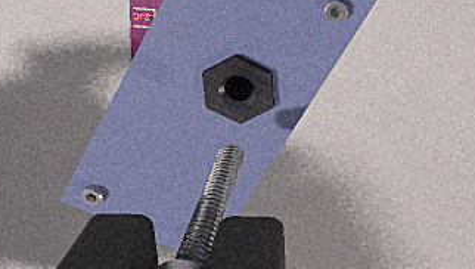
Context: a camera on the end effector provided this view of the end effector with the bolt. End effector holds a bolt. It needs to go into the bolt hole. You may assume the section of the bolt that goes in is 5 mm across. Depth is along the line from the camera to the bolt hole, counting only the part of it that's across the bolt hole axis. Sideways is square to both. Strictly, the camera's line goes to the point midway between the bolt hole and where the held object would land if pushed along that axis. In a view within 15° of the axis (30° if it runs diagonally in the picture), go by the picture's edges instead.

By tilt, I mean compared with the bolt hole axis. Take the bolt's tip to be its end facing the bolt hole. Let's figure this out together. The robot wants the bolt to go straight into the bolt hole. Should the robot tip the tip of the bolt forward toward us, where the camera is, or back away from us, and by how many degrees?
Forward toward us, 4 degrees.
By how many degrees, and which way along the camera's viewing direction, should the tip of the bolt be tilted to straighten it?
4° toward the camera
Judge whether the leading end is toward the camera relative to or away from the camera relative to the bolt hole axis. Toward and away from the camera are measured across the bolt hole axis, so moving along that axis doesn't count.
away
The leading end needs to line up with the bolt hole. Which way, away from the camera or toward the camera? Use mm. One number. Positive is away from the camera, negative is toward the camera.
-8
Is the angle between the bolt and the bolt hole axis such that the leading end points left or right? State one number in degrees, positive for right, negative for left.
1
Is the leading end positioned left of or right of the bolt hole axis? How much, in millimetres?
right, 3 mm
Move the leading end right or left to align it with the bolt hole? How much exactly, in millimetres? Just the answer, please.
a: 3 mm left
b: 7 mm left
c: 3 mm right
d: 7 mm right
a
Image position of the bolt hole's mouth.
[238, 91]
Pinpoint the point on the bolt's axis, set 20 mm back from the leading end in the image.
[199, 240]
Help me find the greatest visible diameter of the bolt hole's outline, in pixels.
30 px
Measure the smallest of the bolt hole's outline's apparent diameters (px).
25 px
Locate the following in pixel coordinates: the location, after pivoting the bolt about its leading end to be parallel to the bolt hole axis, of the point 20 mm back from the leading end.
[200, 247]
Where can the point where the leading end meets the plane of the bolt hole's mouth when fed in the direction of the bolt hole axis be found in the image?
[240, 127]
